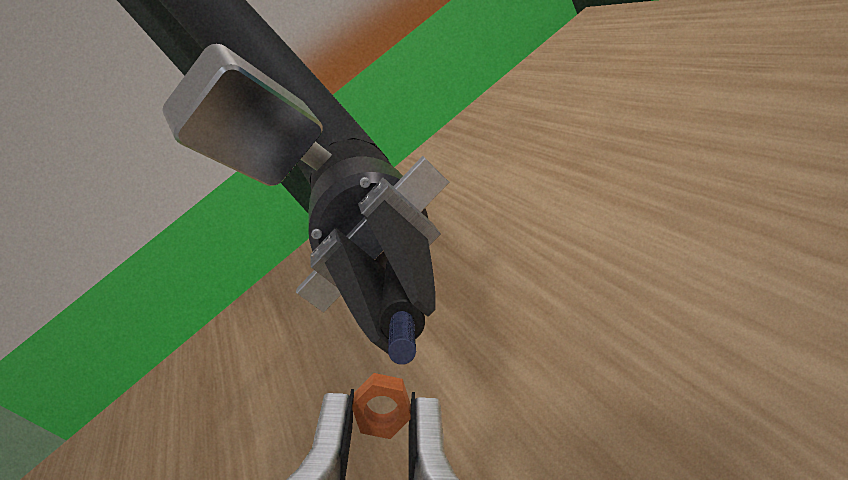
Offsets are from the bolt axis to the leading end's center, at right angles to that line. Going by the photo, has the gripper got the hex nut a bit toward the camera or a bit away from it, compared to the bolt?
A bit away from the camera, 7 mm.
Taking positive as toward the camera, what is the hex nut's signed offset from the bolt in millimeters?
-7 mm
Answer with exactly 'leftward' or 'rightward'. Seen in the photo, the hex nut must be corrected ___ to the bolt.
rightward
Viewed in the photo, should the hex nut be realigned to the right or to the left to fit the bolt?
Right
